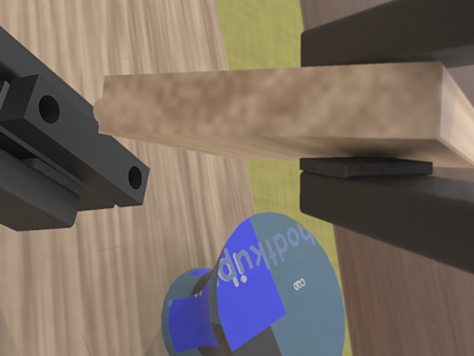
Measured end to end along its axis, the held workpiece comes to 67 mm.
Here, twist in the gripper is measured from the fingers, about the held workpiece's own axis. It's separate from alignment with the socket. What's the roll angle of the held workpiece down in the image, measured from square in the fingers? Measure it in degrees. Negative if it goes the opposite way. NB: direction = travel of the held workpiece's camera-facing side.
-9
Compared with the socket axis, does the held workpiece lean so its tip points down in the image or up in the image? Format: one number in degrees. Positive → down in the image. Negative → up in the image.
-7
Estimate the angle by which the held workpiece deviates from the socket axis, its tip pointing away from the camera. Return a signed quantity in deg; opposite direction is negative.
8
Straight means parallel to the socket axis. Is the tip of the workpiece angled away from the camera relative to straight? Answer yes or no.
yes
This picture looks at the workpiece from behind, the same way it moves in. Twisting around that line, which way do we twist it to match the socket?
Clockwise.
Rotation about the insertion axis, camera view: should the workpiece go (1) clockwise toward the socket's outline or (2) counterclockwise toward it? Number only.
1
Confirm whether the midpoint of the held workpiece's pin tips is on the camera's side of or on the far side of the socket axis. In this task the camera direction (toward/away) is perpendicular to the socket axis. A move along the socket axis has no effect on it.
camera's side
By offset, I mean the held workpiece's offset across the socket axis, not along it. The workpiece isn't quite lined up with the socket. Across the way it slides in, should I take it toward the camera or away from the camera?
away
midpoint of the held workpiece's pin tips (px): [155, 123]
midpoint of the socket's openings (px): [96, 147]
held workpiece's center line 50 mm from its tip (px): [370, 125]
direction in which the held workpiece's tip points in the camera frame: [-0.90, -0.02, 0.43]
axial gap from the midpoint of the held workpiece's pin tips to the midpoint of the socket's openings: 17.4 mm
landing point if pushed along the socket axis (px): [90, 133]
